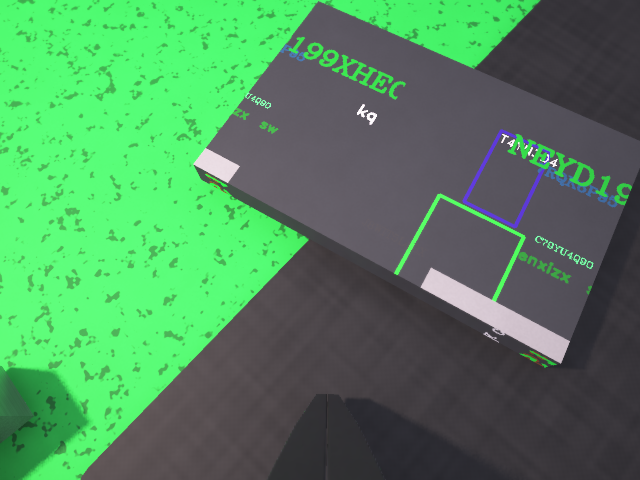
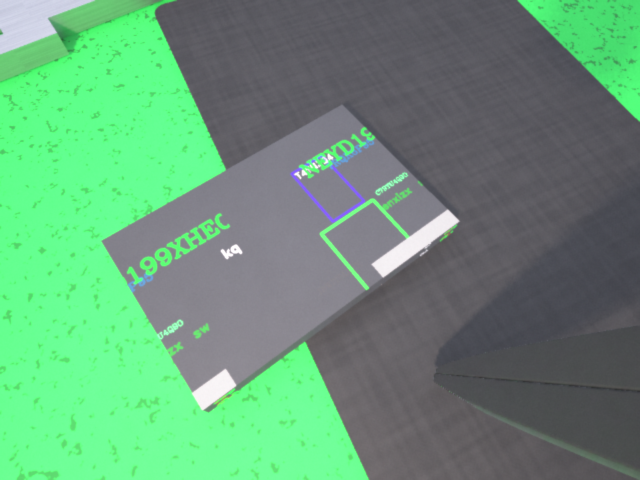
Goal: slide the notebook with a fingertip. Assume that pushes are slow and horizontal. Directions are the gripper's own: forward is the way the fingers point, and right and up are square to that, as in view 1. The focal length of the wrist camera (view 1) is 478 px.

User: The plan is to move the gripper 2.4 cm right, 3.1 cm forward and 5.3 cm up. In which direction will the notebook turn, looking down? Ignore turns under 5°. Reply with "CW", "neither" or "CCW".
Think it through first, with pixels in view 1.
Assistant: The push goes from (327, 409) to (398, 221).
In view 1, it goes mostly up.
The center of mass is at (418, 162).
The push's line passes through the center of mass.
Pushing up, through the center of mass, slides it with almost no turn.
Answer: neither
